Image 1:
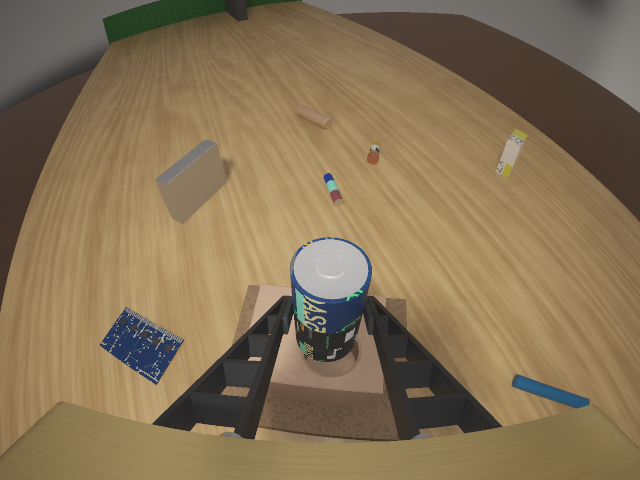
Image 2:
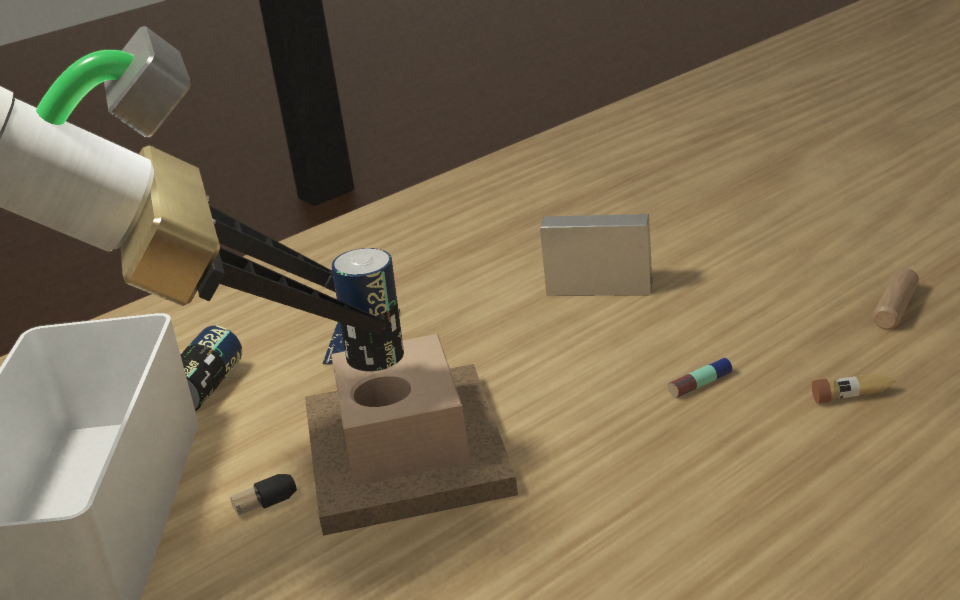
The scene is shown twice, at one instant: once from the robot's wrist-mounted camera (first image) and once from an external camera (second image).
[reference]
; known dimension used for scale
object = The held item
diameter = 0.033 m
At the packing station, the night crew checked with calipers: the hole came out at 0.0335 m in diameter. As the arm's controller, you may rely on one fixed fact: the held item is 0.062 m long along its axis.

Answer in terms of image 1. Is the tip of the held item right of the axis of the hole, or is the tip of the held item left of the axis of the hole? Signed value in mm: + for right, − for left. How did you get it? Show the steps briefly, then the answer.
Bottom at x=326, y=334, hole at x=331, y=348
Gap along the axis ≈ 20.6 mm
Pushed straight in, it lands at x=326, y=348
Its miss has a component of 5.0 px left
Scale that way ≈ 1.67 px/mm
Offset = 5.0 / 1.67 = 3.0 mm
Final answer: -3.0
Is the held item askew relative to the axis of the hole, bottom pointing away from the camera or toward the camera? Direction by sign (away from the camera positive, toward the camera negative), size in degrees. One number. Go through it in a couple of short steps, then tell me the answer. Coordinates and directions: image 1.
If it were straight, the held item would be seen about 24° from end-on
It's seen about 26° from end-on
Its rear end leans 26 - 24 = 2° away from the camera, so its bottom points toward the camera
Final answer: -2
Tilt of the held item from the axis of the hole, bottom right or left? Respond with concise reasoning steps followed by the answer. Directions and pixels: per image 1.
Bottom at x=326, y=334
50 mm back along its center line: x=329, y=282
If it were straight, that would be at x=325, y=285
The difference has a component of 4.1 px right
At about 2.37 px/mm, that's 4.1 / 2.37 = 1.7 mm
Its rear end leans asin(1.7 / 50) = 2° that way, so its bottom points left
Final answer: left
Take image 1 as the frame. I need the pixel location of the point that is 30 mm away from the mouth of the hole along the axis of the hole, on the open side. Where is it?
x=331, y=327
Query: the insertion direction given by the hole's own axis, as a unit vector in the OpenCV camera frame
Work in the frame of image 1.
[0.02, 0.65, 0.76]
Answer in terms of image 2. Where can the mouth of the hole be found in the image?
x=381, y=389
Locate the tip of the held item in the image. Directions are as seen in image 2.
x=375, y=356
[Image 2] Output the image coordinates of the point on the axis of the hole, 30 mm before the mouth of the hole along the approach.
x=373, y=344
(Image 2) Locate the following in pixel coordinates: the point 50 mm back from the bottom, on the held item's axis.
x=364, y=278
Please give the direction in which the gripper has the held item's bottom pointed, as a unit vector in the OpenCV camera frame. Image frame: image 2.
[0.08, 0.87, 0.49]
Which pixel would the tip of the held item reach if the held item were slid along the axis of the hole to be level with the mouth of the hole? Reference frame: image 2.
x=380, y=386
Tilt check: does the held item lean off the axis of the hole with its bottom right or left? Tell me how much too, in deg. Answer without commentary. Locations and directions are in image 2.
left, 2°
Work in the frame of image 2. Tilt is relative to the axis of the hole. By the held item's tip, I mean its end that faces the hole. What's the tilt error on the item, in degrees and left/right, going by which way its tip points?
2° left
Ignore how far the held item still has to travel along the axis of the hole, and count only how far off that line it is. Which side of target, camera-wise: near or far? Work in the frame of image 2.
Far.
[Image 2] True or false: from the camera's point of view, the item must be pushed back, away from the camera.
False
